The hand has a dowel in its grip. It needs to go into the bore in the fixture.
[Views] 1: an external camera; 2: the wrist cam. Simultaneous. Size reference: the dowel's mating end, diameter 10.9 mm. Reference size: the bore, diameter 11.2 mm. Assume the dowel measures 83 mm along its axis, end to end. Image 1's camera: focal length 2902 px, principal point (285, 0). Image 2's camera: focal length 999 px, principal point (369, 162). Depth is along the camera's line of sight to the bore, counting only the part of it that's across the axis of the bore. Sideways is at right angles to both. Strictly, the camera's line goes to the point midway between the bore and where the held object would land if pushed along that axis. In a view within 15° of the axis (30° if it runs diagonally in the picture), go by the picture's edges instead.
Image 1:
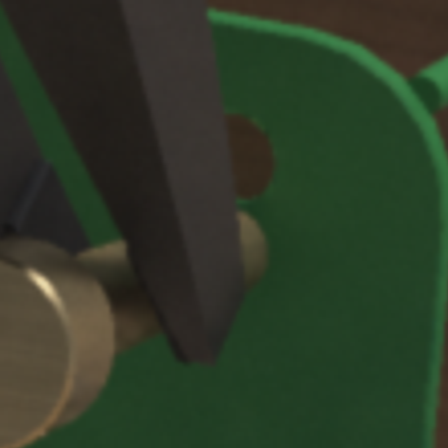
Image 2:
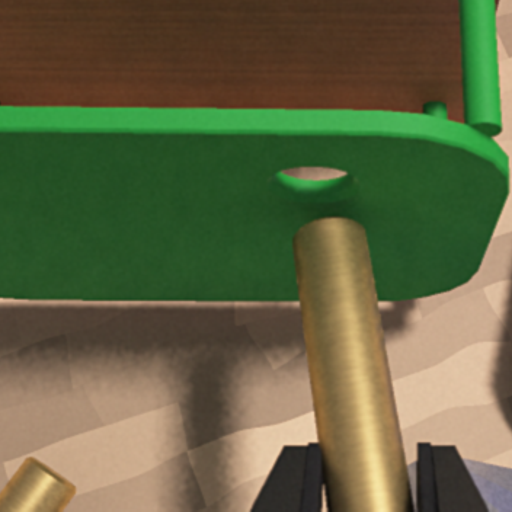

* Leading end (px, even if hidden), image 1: (224, 252)
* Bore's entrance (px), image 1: (228, 160)
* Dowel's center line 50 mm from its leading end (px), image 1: (92, 306)
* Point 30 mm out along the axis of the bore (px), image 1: (111, 225)
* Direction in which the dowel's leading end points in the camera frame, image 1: [0.25, -0.03, 0.97]
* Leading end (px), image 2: (328, 234)
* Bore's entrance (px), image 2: (313, 185)
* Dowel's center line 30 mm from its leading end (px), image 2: (358, 430)
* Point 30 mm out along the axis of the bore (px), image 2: (308, 403)
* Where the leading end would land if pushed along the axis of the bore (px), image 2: (328, 212)
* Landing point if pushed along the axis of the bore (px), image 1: (237, 244)
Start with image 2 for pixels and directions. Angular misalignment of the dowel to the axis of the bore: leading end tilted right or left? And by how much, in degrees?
Left, 8°
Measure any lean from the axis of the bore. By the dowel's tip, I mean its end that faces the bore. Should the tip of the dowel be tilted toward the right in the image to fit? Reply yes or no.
yes
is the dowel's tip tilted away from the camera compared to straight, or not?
yes
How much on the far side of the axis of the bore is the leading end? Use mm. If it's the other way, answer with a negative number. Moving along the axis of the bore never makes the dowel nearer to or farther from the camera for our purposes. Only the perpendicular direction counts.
10
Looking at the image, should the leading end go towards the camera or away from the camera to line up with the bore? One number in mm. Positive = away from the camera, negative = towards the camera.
-10
